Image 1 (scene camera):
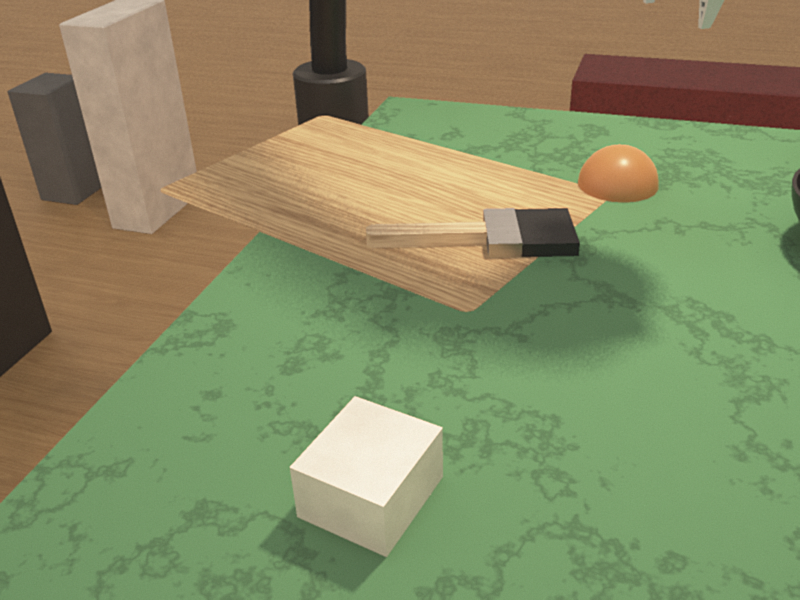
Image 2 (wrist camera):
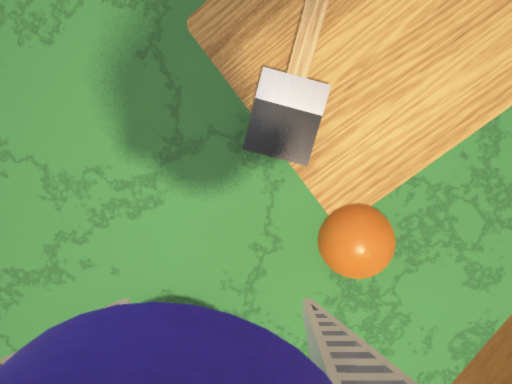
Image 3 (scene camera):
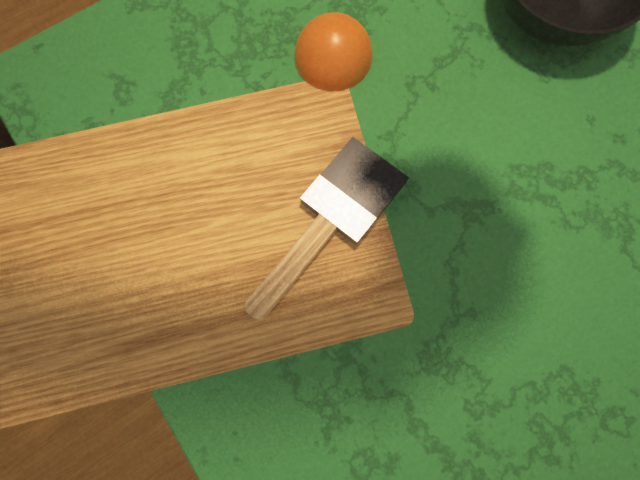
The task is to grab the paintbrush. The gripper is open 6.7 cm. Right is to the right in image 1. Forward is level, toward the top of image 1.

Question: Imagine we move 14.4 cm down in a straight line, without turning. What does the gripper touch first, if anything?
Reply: Nothing
